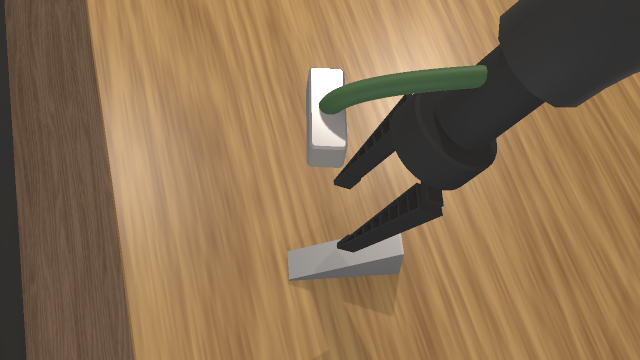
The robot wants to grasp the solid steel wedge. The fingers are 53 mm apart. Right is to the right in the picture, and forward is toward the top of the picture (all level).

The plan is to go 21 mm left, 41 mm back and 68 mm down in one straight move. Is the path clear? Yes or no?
No
